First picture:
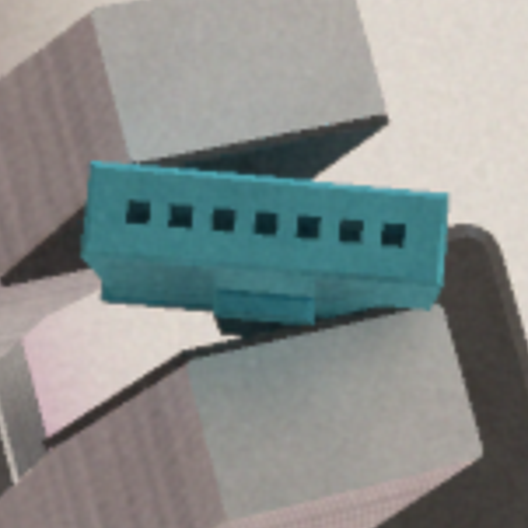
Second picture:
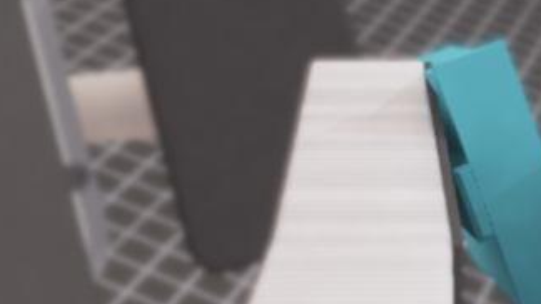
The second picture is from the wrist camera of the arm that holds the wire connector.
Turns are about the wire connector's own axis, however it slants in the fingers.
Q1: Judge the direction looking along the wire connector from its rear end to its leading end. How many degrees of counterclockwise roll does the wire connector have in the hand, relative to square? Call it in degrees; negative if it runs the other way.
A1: 20
